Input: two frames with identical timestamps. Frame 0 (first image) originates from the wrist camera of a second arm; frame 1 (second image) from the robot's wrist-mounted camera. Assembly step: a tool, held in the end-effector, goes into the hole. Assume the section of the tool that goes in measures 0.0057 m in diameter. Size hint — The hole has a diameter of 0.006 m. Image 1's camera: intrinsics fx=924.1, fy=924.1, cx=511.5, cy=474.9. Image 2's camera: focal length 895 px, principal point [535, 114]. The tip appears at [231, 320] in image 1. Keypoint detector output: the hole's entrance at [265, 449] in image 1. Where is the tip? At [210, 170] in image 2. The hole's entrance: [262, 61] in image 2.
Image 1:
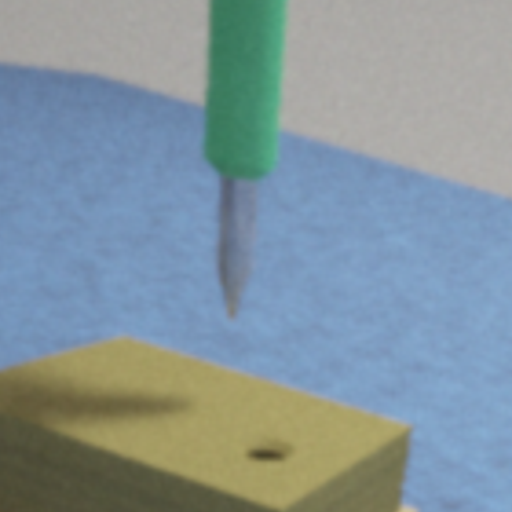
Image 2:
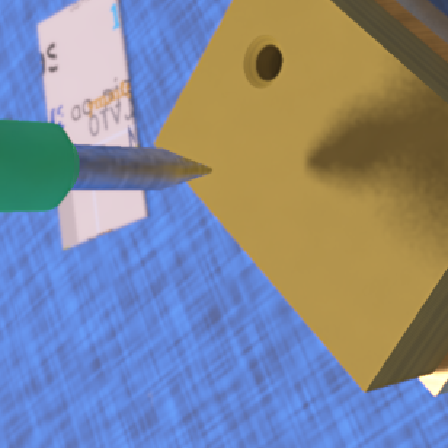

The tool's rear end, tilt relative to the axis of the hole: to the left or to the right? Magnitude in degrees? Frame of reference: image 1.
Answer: 0°

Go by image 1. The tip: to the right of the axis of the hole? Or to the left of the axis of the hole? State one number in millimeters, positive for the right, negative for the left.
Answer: -6.4

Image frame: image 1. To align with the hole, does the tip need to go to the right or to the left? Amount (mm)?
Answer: right, 6.4 mm

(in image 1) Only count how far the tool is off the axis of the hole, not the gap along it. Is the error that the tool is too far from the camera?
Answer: Yes

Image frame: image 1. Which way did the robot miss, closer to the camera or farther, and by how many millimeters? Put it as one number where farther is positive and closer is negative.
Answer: +17.7 mm

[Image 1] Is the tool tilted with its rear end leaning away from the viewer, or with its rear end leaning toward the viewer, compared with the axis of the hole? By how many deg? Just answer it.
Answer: away, 1°
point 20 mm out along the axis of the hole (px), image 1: [275, 321]
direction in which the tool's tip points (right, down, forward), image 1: [-0.17, 0.91, 0.39]
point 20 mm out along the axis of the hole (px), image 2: [157, 41]
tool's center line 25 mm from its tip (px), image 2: [41, 166]
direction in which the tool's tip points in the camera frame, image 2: [0.48, 0.07, 0.87]
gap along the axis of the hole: 14.2 mm
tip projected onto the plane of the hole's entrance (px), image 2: [282, 173]
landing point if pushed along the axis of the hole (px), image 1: [226, 402]
